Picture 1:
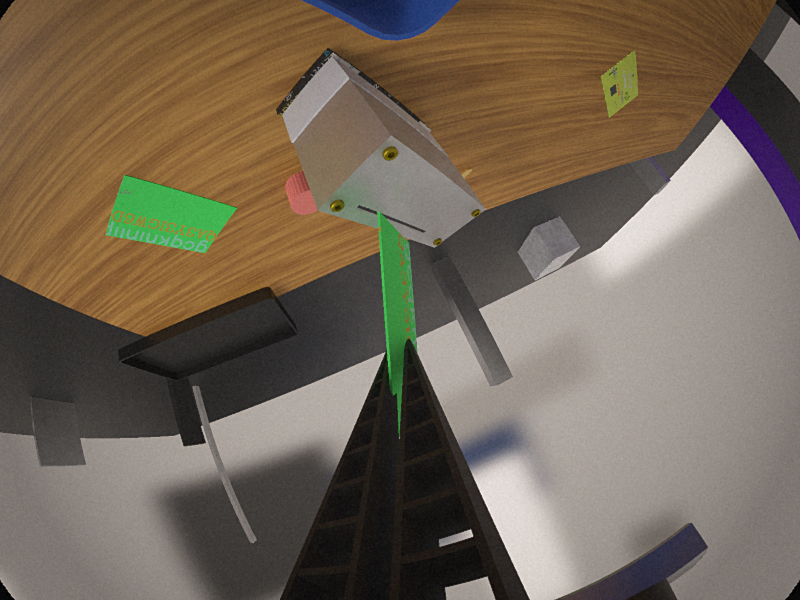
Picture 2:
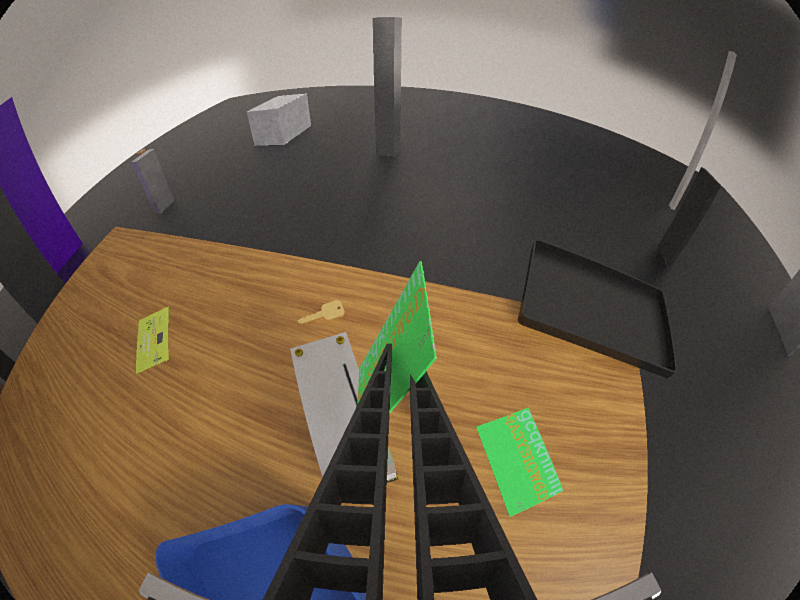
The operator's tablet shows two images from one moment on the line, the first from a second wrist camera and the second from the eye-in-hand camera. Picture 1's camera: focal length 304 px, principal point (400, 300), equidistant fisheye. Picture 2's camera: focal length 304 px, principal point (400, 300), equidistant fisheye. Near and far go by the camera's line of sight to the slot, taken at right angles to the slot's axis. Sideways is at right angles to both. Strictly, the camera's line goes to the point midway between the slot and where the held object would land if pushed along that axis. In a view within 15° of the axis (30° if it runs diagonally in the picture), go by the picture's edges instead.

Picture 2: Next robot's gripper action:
Swing the grasped card's rear end 25° left, pivoting on its leading end. Twist it 21° counterclockwise, as seen from its rear end. Shift the grasped card 5 mm away from the camera. Then slide it straight in.
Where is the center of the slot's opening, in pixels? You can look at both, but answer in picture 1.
(396, 221)
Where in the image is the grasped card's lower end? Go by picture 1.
(396, 230)
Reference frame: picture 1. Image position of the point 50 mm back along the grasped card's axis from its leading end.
(404, 340)
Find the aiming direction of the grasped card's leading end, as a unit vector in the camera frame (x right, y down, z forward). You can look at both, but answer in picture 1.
[-0.07, -1.00, 0.06]
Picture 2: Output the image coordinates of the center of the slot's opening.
(356, 401)
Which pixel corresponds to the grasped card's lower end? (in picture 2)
(357, 405)
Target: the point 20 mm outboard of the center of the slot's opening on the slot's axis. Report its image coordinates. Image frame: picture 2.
(352, 389)
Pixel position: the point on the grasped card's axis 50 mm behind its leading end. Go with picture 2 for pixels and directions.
(390, 356)
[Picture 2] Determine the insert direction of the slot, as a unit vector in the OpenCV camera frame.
[-0.01, 0.63, 0.78]
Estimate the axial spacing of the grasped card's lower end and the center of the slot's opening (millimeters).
7 mm
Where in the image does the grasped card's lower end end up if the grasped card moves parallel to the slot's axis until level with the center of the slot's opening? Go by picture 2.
(359, 409)
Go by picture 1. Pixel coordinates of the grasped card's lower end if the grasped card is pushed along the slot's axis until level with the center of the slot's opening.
(390, 218)
